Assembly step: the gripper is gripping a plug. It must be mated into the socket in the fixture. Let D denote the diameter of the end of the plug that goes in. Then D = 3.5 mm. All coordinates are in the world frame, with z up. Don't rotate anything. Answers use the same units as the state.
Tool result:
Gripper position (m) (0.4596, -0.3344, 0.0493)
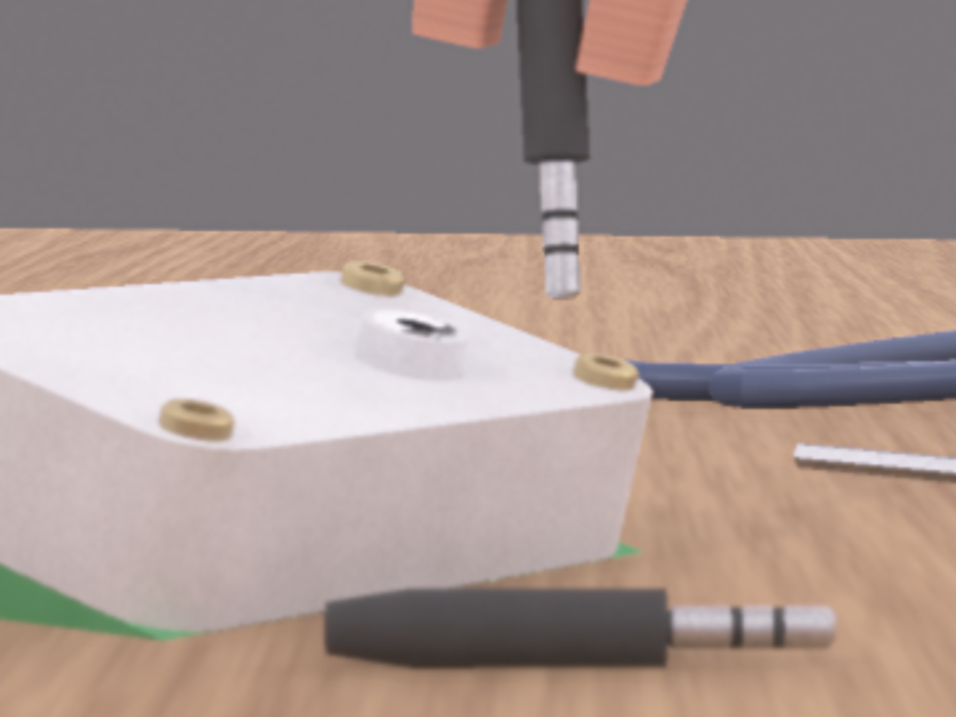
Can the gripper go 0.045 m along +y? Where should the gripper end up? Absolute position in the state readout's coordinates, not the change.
(0.4596, -0.2894, 0.0493)
